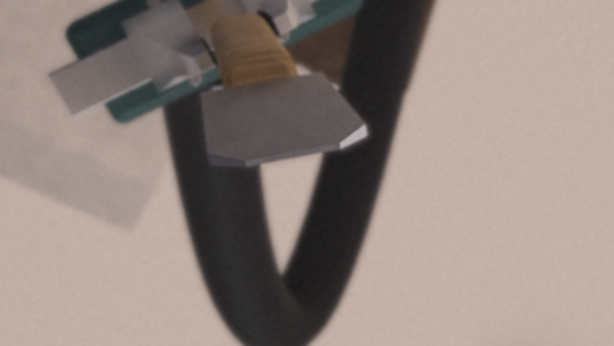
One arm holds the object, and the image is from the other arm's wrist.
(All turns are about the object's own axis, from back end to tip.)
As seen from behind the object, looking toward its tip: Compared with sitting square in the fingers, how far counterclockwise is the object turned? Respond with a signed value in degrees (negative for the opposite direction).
15

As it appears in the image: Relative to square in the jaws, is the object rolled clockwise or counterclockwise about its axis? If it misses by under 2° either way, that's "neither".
Clockwise
